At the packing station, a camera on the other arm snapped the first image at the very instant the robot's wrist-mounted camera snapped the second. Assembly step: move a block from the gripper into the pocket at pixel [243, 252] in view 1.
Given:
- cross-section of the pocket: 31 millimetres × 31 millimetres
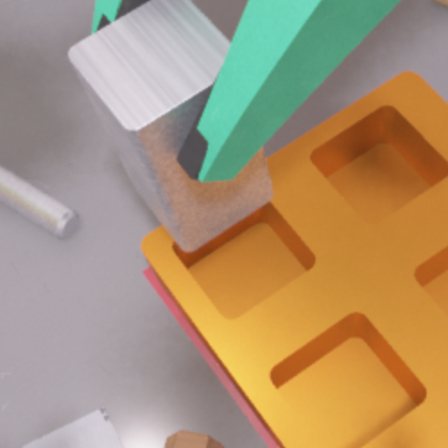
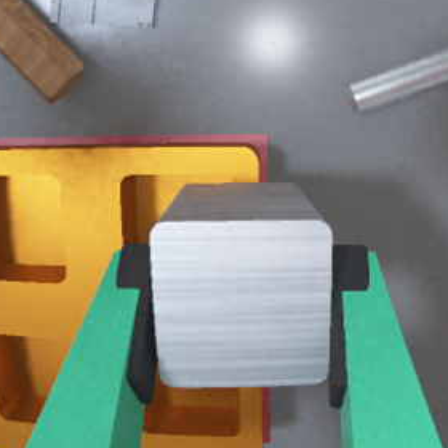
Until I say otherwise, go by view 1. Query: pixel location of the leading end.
(203, 190)
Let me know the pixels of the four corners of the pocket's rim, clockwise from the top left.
(167, 243), (257, 186), (320, 262), (228, 324)
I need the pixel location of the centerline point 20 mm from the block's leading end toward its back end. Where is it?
(185, 142)
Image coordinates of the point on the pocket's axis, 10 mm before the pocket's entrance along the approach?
(238, 234)
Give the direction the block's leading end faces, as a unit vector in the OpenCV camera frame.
[0.10, 0.39, 0.92]
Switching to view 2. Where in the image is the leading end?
(240, 241)
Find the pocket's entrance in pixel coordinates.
(177, 232)
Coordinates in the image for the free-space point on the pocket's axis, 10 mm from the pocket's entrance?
(171, 240)
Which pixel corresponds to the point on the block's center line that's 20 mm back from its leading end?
(241, 262)
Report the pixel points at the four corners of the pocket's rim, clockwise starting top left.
(119, 174), (234, 174), (236, 287), (125, 286)
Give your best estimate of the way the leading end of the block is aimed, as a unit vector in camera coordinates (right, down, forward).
[-0.09, -0.12, 0.99]
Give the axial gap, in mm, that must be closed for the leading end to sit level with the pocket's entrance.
10 mm
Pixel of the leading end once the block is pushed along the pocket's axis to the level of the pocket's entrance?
(242, 232)
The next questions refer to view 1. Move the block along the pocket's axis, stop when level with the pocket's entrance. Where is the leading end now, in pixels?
(209, 209)
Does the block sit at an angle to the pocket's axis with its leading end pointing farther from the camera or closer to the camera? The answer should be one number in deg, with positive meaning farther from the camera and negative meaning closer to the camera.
-3.1
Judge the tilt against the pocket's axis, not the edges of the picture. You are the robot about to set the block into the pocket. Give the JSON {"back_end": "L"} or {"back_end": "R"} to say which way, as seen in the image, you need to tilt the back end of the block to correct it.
{"back_end": "R"}
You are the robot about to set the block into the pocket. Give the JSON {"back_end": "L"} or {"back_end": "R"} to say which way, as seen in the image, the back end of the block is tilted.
{"back_end": "L"}
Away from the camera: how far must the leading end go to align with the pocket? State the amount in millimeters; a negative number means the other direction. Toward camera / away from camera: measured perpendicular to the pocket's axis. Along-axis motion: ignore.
-16
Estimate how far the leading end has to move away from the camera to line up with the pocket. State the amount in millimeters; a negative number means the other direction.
-16
